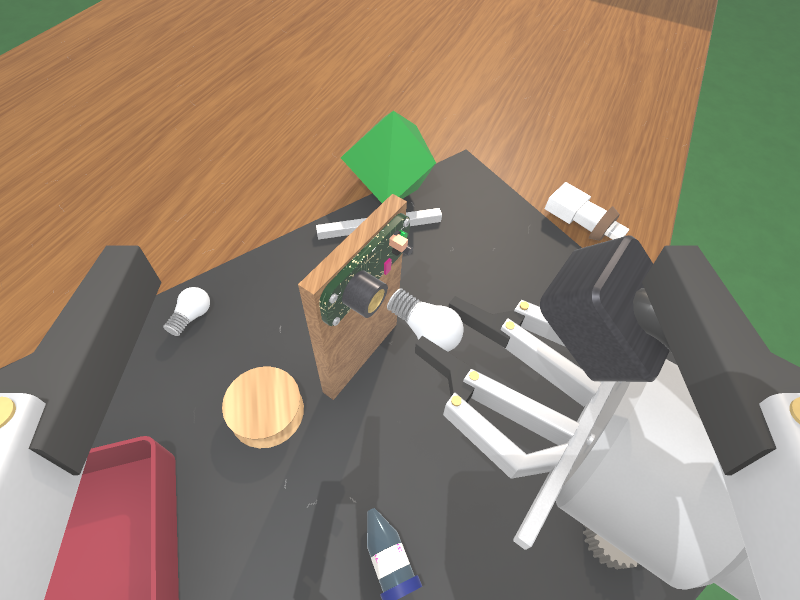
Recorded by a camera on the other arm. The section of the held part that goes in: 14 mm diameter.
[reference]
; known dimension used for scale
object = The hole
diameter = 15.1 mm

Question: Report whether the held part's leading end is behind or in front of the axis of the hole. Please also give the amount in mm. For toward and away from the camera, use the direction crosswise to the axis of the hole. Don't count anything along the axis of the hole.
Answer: 3.6 mm in front

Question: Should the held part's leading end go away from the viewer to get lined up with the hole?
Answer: yes
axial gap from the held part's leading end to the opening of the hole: 9.1 mm
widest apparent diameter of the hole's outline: 28 px
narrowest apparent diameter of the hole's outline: 9 px
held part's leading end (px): (394, 298)
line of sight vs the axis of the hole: 71 degrees
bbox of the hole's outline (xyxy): [367, 289, 384, 313]
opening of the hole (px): (376, 301)
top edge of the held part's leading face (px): (401, 288)
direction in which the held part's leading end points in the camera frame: [-0.80, -0.54, 0.27]

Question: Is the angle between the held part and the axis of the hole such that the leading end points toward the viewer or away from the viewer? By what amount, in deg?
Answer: 1 degree toward

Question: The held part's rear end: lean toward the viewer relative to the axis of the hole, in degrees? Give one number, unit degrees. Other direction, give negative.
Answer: -1

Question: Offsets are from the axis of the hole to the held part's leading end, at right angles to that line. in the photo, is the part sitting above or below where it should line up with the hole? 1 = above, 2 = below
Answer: 1
